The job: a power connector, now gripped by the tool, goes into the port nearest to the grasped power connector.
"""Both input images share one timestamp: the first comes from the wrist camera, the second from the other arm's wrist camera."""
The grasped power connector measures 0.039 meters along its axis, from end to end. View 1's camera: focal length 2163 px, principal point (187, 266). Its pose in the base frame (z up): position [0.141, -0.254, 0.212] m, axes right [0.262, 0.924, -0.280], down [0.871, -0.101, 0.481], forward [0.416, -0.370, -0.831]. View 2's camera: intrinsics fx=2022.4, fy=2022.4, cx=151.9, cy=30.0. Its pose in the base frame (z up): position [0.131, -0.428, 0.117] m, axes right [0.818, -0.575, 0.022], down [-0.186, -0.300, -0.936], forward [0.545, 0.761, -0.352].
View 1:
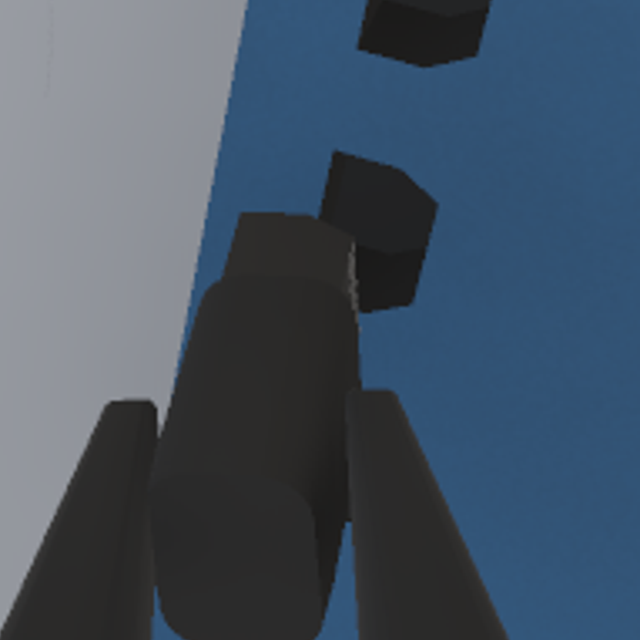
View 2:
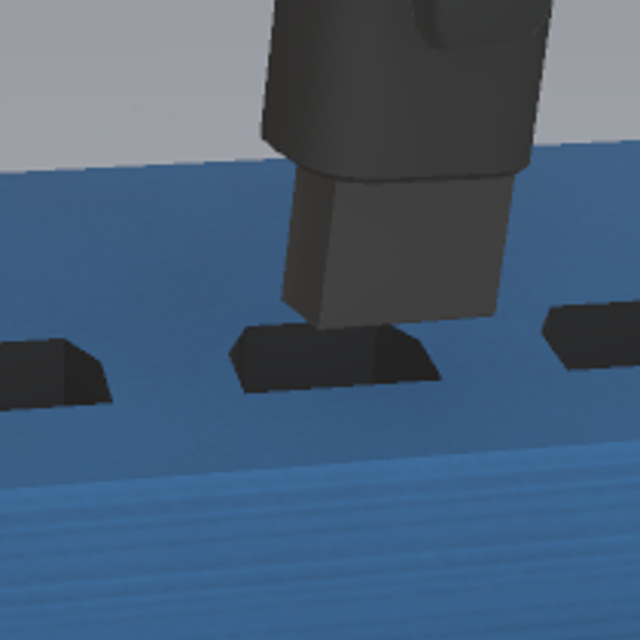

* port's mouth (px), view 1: (371, 239)
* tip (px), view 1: (302, 282)
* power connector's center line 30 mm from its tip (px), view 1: (251, 494)
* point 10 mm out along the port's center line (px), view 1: (348, 290)
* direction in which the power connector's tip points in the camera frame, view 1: [0.18, -0.59, 0.79]
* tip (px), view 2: (374, 300)
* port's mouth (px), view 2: (328, 353)
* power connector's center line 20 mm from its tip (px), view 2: (405, 61)
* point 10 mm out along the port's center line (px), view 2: (334, 246)
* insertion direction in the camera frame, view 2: [-0.02, 0.94, 0.35]
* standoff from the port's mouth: 7.4 mm
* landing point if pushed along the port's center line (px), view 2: (369, 380)
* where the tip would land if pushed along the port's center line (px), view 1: (319, 245)

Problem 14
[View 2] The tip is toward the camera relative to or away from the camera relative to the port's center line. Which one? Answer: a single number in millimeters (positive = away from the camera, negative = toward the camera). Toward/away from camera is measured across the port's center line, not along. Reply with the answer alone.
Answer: -3.9

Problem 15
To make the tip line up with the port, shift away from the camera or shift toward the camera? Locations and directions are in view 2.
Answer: away

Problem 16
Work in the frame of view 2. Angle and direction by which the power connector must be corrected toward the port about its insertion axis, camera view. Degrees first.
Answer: 14° clockwise

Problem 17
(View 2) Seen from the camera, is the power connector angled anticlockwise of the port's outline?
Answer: Yes

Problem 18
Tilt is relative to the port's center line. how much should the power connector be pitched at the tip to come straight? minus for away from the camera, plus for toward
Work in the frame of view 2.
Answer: -8°

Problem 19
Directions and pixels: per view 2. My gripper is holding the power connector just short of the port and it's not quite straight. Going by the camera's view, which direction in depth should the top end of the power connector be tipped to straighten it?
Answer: Toward the camera

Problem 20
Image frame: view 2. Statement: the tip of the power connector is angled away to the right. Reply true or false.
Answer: false

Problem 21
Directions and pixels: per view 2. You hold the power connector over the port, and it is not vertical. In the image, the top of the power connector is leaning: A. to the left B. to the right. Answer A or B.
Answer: B

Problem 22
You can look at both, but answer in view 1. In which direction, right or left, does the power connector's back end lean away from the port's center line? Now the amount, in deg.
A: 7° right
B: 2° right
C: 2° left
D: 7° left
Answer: A

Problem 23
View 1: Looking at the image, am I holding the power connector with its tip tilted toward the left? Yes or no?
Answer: Yes

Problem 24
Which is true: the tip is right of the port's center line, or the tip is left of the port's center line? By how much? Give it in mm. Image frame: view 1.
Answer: left, 4.3 mm

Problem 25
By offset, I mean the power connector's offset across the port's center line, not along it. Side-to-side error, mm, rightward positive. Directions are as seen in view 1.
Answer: -4.3 mm

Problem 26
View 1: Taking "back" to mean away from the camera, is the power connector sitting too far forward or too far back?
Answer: too far back

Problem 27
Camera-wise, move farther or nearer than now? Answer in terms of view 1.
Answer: Nearer

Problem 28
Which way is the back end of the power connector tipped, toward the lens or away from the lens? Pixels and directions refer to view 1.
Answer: Away from the lens

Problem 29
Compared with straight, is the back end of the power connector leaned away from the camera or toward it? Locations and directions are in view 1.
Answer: Away from the camera
